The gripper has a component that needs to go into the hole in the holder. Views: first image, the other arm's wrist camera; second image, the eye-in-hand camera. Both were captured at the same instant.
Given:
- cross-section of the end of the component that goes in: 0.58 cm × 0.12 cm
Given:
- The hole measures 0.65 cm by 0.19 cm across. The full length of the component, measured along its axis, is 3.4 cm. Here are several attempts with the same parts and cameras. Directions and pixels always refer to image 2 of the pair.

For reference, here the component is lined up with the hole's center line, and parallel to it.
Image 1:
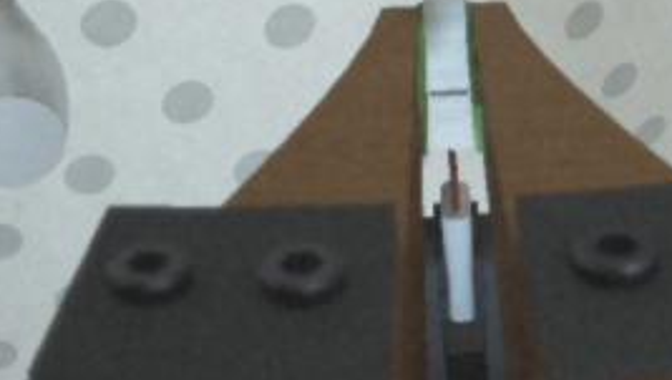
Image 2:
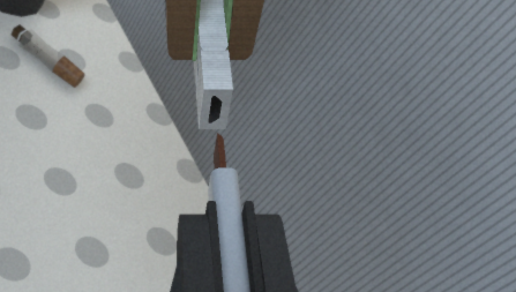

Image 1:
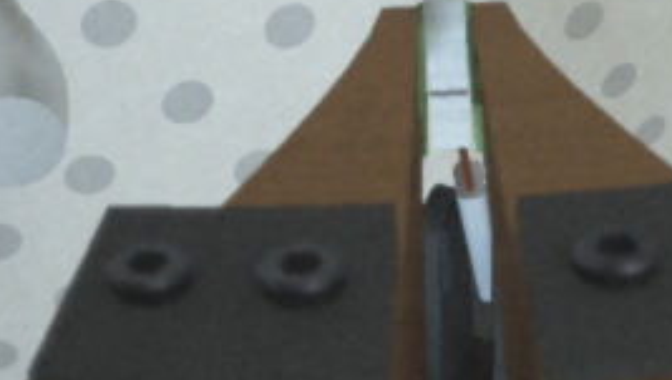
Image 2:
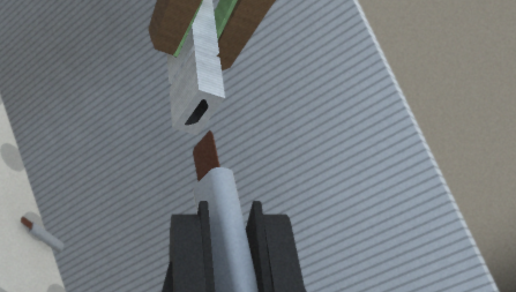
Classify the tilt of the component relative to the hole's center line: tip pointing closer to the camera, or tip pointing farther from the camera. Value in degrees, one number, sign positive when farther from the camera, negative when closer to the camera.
-4
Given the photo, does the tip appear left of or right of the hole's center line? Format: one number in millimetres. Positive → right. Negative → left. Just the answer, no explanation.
0.5
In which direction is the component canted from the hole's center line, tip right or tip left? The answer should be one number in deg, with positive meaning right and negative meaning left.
-4
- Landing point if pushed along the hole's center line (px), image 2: [201, 119]

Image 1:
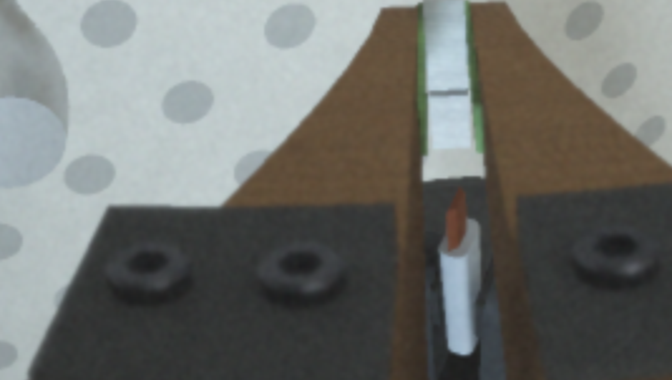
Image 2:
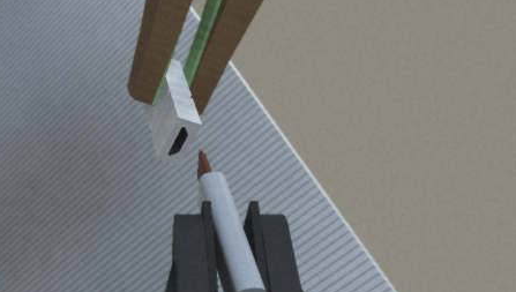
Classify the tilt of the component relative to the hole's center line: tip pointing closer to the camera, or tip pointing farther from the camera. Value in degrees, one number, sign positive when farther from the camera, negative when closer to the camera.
0
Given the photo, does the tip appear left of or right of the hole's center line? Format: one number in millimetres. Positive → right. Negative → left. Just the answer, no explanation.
2.6
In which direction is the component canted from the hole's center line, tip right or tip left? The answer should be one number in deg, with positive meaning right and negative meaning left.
0
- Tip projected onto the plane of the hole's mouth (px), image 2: [189, 125]

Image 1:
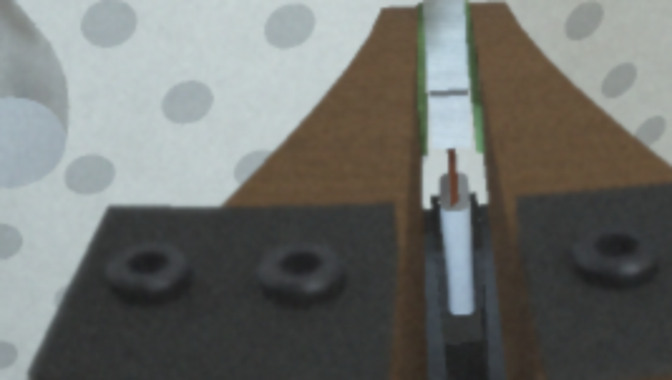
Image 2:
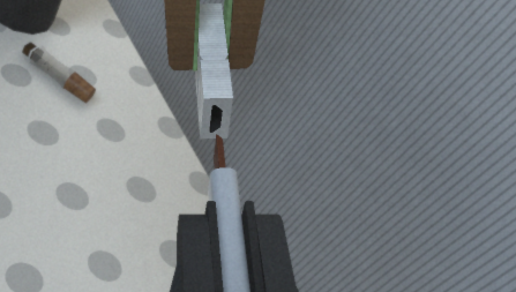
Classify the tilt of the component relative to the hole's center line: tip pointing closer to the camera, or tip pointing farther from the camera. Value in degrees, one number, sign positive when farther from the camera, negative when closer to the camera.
0
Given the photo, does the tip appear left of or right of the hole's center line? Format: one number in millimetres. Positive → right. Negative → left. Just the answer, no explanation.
-0.1
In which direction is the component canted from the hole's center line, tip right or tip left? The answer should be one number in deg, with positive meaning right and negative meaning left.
0
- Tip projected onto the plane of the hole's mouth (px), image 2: [215, 119]

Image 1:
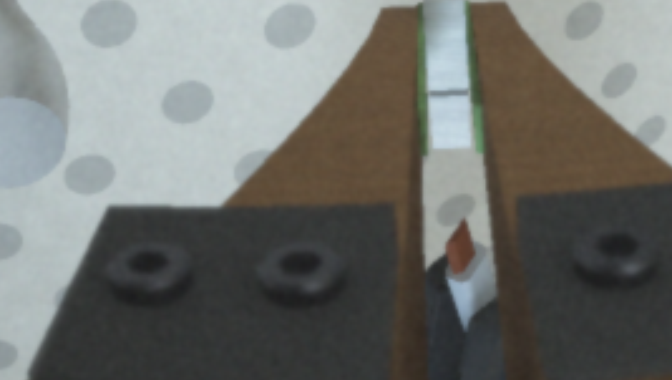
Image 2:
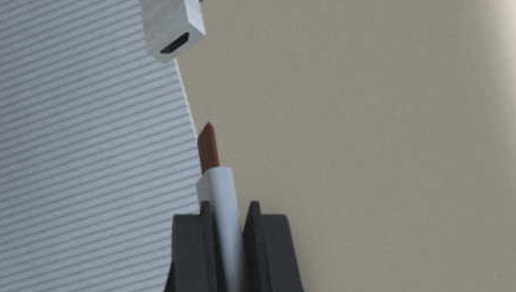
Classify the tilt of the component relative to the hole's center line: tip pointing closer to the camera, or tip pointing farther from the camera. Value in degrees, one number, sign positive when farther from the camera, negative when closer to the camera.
-9
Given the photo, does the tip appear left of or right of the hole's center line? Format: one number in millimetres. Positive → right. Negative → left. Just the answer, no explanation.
2.3
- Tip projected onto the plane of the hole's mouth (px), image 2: [188, 35]

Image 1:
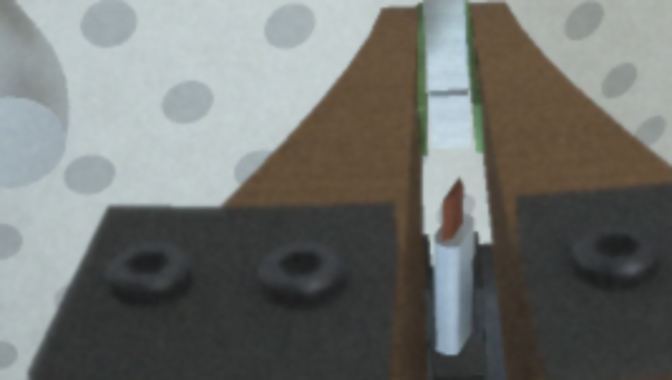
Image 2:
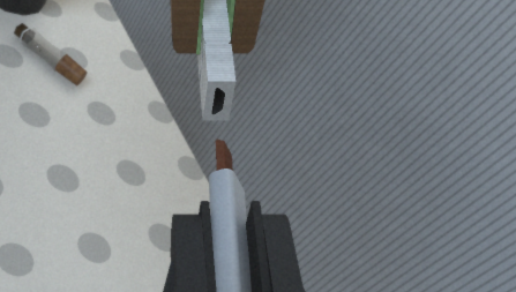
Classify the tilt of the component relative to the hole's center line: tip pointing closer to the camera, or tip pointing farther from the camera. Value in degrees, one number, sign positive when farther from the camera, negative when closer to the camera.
5
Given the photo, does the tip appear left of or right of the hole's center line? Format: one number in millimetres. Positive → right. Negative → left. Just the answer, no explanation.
0.3
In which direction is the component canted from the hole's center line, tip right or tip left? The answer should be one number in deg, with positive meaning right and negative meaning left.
2
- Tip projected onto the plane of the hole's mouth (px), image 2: [219, 96]
